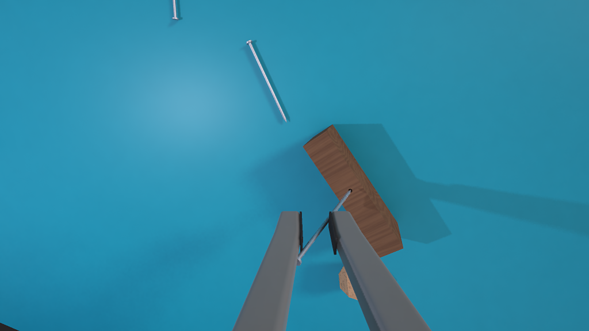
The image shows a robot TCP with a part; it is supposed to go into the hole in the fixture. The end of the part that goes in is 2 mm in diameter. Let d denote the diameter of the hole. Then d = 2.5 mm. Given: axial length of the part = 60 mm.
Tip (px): (350, 190)
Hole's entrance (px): (350, 190)
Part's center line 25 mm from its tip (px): (332, 214)
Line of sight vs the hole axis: 22.0 degrees
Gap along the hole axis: 4 mm
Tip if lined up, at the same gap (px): (349, 193)
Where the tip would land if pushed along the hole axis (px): (351, 187)
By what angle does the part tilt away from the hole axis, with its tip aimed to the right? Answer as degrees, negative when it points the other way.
16.6
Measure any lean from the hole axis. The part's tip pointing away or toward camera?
toward
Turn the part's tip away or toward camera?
away
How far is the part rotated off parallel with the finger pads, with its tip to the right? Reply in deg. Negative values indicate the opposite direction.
32.5
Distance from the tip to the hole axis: 2 mm
